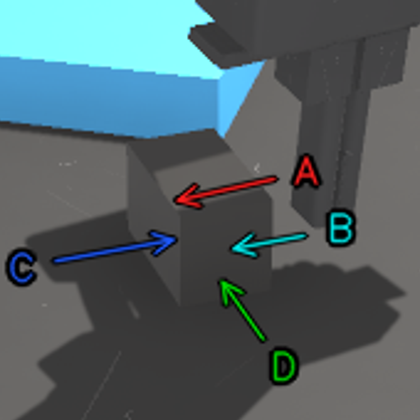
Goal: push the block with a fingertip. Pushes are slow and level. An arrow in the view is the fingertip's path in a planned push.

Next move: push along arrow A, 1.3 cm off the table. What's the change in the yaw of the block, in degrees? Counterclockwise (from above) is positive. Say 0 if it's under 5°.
34
